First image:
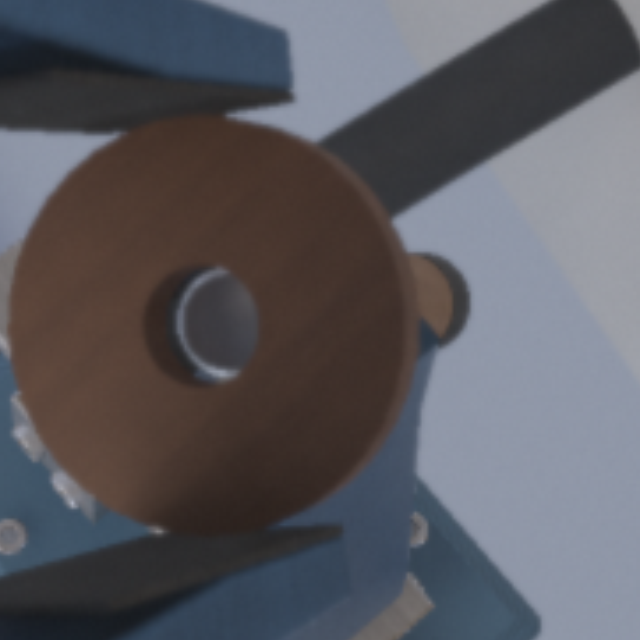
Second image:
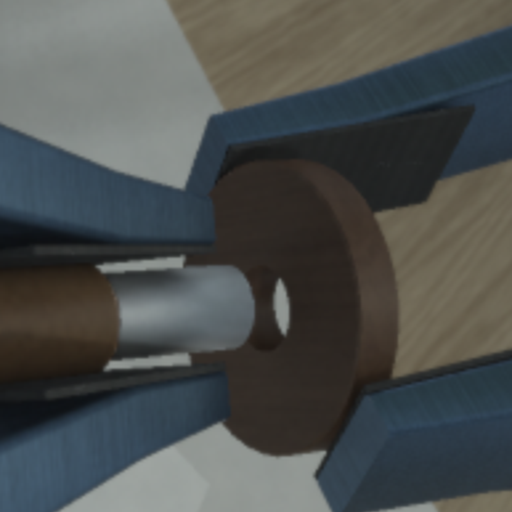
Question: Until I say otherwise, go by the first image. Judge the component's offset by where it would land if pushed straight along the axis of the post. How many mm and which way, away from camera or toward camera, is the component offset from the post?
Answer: 1 mm toward the camera.
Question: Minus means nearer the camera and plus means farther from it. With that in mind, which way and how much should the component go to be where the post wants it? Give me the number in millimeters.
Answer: +1 mm
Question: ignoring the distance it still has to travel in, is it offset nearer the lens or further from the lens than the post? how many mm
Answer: nearer the lens, 1 mm
